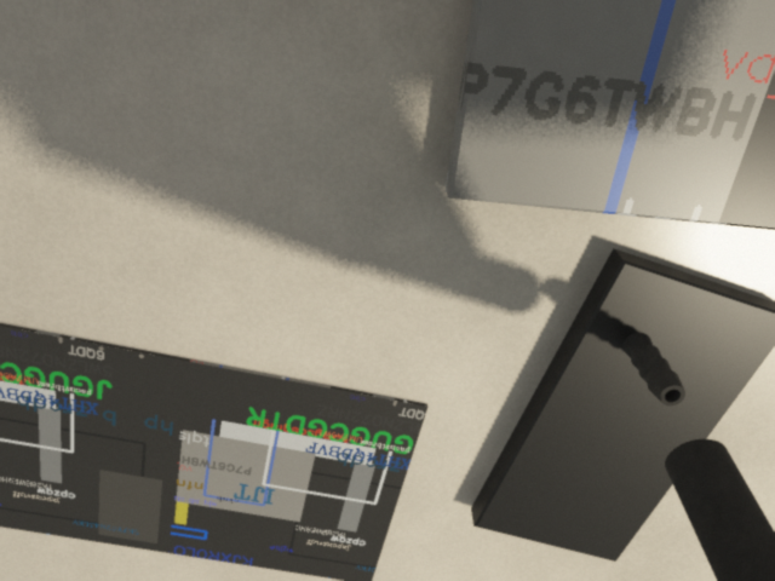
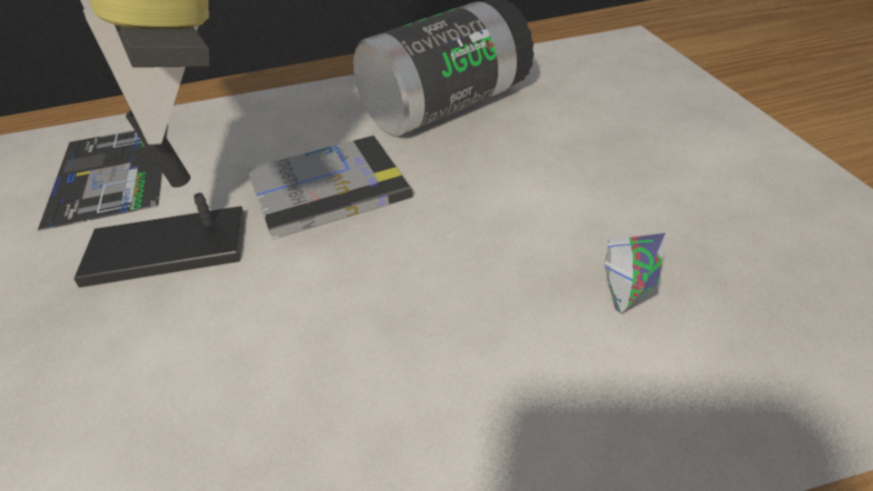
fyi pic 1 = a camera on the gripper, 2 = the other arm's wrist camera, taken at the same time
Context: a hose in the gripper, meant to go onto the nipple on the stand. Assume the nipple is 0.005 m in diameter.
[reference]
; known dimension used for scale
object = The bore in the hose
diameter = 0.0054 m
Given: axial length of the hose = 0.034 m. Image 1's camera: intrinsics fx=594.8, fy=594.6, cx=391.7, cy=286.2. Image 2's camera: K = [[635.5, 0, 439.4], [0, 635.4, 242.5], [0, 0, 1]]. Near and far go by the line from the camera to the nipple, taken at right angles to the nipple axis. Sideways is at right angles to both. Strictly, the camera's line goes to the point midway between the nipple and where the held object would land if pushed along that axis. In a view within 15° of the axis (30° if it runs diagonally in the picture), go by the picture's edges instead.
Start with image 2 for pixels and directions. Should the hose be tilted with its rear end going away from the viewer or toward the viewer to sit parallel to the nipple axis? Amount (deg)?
1 deg away

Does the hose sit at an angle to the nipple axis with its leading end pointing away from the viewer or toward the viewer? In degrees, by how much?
1 deg away

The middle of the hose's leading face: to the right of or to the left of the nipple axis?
left

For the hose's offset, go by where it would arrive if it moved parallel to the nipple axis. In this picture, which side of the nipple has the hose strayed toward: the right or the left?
It has strayed toward the left.

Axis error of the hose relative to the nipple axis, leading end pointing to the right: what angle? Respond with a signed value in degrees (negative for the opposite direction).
10

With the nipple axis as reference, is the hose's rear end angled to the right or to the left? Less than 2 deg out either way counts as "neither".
left

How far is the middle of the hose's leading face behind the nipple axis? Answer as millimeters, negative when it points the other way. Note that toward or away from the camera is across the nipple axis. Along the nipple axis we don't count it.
-0.5
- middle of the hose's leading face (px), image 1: [694, 457]
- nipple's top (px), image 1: [672, 395]
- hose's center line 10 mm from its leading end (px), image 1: [727, 519]
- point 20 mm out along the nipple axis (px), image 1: [740, 493]
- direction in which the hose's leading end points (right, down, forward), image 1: [-0.01, -0.59, 0.81]
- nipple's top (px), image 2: [198, 195]
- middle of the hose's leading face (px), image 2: [181, 181]
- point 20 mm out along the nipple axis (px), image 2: [182, 154]
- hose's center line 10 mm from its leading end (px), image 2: [169, 162]
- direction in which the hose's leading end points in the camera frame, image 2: [0.21, 0.70, 0.69]
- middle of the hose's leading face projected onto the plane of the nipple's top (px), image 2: [188, 198]
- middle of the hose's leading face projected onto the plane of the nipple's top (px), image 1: [669, 418]

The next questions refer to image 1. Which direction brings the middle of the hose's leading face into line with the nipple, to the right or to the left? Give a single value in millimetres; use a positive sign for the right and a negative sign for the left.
2.3

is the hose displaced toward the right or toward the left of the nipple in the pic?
toward the left

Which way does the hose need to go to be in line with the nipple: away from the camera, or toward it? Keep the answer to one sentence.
It needs to go toward the camera.

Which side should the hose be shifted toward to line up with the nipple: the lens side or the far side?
the lens side
